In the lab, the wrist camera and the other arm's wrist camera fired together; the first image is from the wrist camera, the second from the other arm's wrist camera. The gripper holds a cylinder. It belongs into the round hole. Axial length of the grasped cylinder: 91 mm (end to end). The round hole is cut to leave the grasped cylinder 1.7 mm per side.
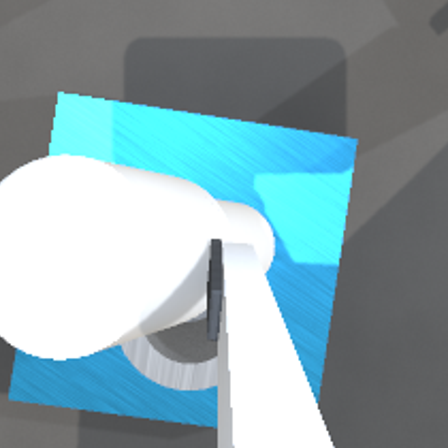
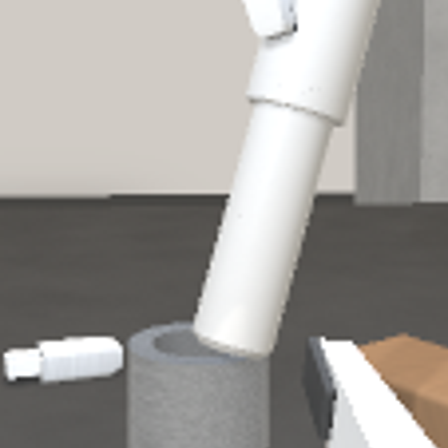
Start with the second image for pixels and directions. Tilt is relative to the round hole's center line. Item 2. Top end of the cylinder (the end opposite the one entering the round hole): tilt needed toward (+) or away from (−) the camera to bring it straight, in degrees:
9°
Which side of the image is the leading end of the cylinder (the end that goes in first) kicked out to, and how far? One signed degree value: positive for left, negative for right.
16°
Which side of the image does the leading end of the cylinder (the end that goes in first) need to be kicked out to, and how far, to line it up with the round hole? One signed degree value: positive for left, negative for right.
-16°
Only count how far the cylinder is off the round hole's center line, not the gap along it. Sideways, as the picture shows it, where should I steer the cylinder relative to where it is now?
Further left
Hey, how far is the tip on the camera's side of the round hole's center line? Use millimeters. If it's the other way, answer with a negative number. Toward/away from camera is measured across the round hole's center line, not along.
+15
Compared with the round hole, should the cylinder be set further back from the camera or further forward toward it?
Further back
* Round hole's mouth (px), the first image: [191, 312]
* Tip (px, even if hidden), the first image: [234, 245]
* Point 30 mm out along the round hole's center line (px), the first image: [195, 352]
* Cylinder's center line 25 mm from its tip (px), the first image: [204, 247]
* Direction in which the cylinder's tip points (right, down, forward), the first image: [0.20, 0.18, 0.96]
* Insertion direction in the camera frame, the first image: [-0.08, 0.04, 1.00]
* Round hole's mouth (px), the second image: [197, 342]
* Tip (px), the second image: [229, 348]
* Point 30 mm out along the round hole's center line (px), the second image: [197, 209]
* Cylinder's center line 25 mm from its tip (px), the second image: [262, 231]
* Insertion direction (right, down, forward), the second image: [0.00, 0.99, 0.11]
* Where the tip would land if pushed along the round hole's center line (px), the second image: [229, 364]
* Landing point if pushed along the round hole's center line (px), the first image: [232, 243]
